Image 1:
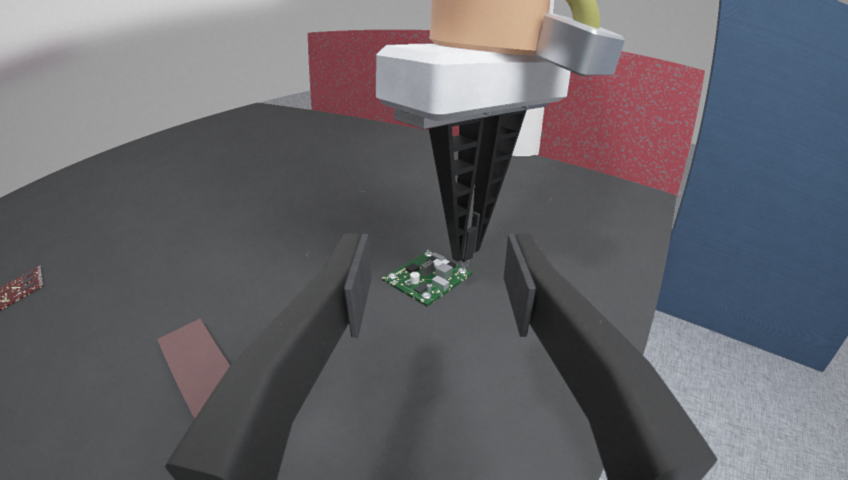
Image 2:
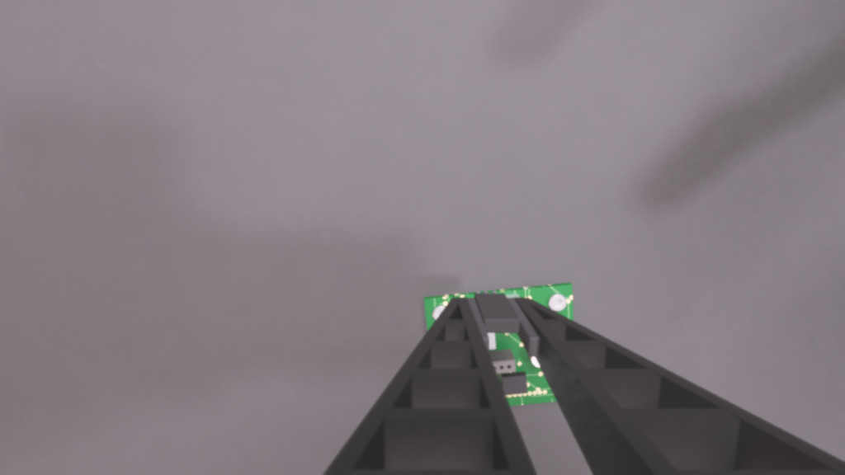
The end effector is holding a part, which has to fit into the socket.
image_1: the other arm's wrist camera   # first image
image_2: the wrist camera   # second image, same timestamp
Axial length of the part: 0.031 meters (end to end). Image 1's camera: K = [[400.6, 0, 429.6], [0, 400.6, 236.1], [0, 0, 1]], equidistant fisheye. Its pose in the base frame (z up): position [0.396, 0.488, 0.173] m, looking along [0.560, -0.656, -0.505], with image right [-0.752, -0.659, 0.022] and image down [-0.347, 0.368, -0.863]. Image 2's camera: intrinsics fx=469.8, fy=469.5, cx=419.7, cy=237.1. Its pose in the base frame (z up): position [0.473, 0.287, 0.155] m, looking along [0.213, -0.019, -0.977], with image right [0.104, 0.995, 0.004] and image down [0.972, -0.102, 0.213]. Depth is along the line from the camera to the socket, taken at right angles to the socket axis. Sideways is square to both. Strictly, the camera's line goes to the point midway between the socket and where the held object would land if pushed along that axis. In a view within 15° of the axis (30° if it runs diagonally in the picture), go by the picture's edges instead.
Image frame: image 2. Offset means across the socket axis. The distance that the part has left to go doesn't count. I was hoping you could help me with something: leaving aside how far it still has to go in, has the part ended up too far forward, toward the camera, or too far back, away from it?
forward
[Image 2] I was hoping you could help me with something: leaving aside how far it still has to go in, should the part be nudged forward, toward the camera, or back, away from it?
back
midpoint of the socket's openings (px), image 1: (427, 263)
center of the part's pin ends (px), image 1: (465, 268)
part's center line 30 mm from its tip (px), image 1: (470, 230)
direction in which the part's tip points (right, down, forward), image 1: [-0.07, 0.84, 0.53]
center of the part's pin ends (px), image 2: (485, 291)
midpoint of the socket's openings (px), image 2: (501, 367)
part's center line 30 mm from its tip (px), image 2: (501, 325)
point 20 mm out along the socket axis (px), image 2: (513, 400)
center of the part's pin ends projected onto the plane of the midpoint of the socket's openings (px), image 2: (482, 284)
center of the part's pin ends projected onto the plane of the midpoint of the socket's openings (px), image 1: (464, 277)
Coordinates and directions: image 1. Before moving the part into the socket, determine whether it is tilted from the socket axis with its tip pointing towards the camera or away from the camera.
away
